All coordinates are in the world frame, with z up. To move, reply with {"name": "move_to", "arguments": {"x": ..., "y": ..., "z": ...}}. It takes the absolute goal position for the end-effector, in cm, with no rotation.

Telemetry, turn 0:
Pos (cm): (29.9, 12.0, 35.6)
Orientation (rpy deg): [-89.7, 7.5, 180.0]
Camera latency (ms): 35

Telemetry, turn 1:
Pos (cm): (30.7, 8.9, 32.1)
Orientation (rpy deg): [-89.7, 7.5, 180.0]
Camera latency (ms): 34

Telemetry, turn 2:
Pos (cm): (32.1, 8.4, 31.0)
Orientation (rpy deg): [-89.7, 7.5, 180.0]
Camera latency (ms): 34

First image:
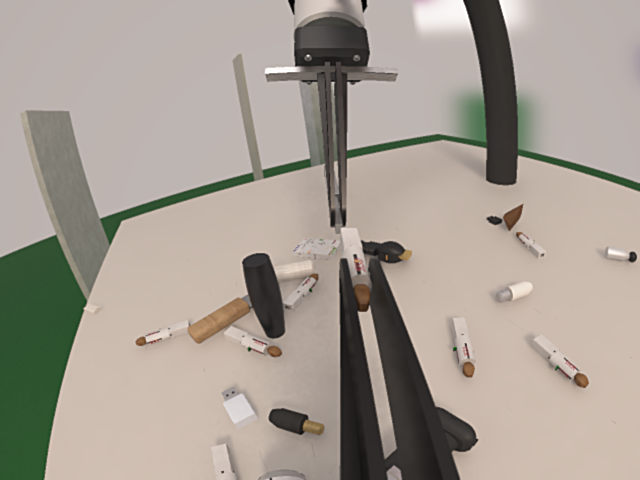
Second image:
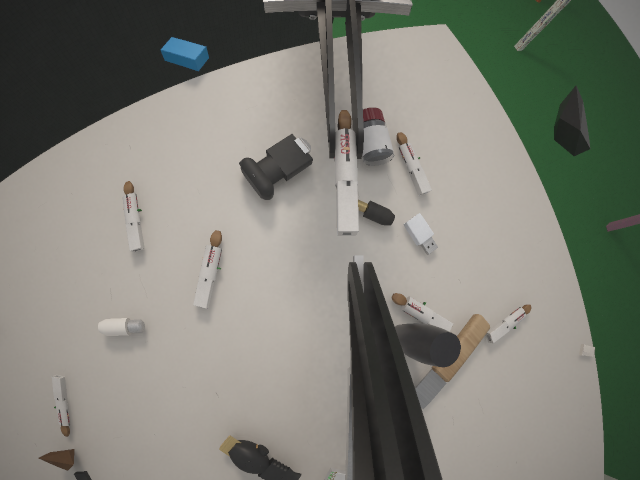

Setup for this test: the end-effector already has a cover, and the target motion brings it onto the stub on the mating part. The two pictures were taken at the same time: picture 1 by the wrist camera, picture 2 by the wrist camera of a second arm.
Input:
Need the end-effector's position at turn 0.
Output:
(29.9, 12.0, 35.6)

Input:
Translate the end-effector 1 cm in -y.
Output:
{"name": "move_to", "arguments": {"x": 32.1, "y": 7.4, "z": 31.0}}
